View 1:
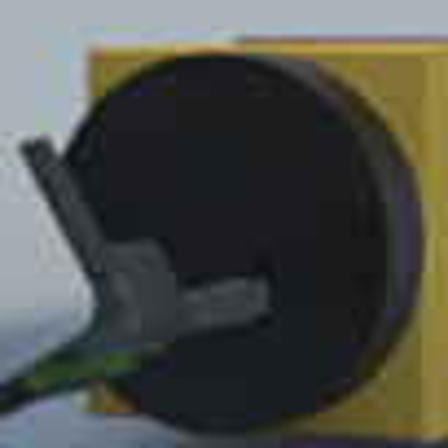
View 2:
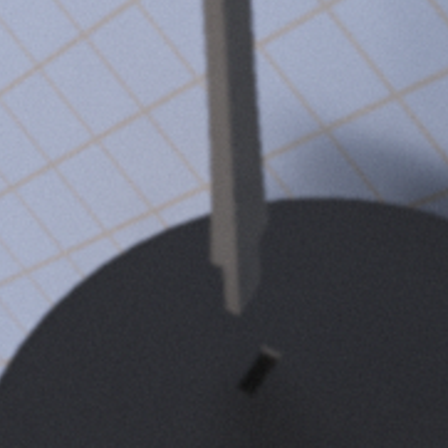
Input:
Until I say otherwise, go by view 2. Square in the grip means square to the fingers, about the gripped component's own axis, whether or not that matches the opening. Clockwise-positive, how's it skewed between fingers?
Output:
+27°

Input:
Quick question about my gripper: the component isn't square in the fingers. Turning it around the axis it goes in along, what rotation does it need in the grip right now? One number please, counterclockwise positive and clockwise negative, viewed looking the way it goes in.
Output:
27°

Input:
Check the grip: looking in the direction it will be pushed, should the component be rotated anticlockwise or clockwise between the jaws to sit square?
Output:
It should be rotated anticlockwise between the jaws.

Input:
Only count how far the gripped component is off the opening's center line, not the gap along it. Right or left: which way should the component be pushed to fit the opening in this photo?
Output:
It should be pushed to the right.

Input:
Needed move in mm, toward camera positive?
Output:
3.9 mm
